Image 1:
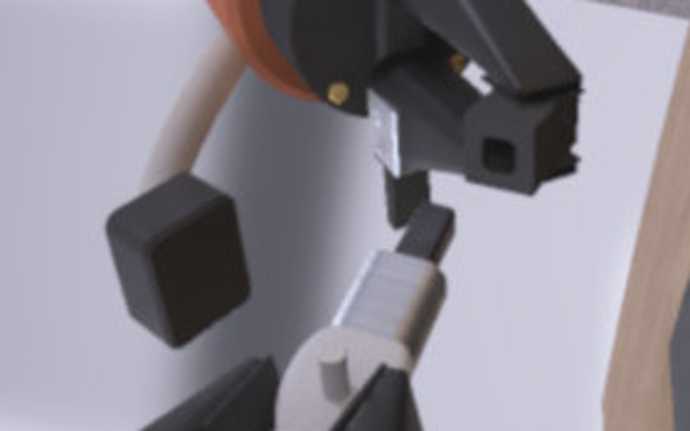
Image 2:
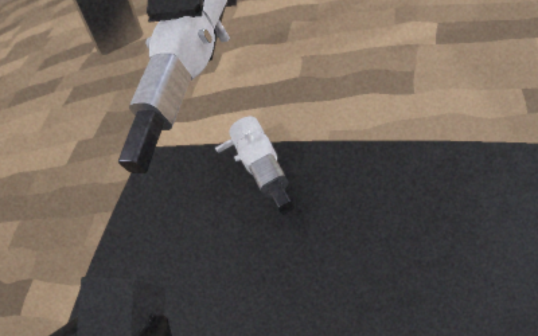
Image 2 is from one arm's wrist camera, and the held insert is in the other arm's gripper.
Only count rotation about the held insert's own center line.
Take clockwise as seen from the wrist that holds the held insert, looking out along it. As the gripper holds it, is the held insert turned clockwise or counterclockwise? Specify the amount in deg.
clockwise, 18 deg
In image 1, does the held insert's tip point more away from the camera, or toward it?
away
